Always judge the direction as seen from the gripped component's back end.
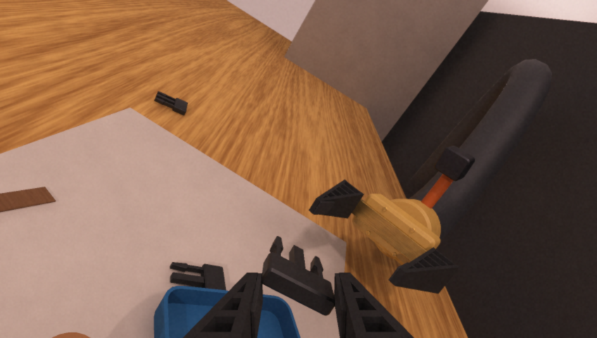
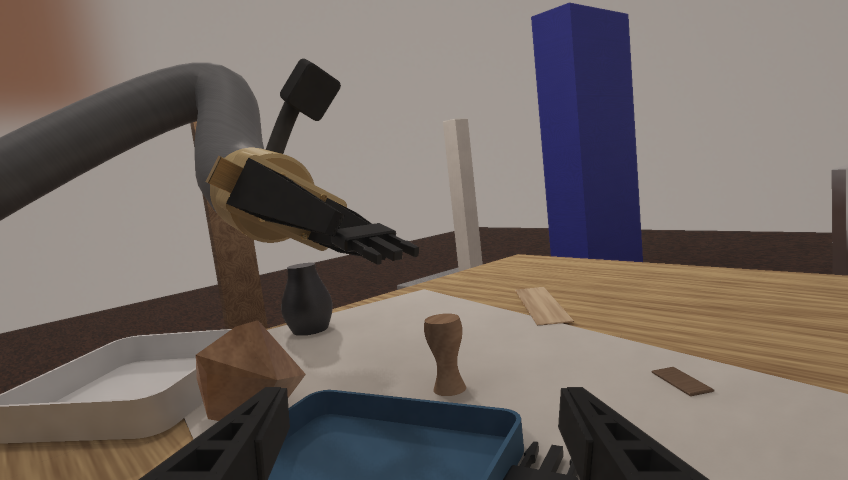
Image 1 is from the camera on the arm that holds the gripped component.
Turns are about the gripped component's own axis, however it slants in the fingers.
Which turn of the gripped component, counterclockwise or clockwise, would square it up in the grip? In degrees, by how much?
30° counterclockwise
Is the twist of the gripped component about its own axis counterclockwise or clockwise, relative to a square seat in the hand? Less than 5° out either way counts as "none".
clockwise
